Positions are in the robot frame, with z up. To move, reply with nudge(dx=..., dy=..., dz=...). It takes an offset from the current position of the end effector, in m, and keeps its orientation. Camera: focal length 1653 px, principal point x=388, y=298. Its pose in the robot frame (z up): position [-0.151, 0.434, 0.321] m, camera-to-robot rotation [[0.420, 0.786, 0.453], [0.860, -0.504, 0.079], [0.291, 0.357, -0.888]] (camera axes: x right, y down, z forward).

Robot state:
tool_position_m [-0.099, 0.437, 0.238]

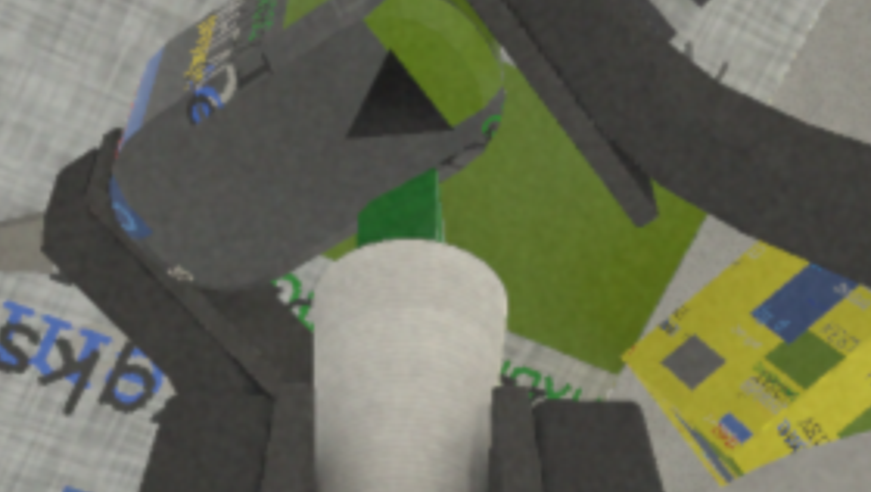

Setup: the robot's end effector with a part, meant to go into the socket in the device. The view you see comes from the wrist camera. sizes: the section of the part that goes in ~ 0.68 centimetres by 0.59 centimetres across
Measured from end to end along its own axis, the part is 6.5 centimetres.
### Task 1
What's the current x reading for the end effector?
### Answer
-0.099
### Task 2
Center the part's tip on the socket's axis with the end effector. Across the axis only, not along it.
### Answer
nudge(dx=-0.003, dy=0.000, dz=0.000)
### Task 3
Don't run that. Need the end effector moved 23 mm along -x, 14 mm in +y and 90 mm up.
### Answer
nudge(dx=-0.023, dy=0.014, dz=0.090)
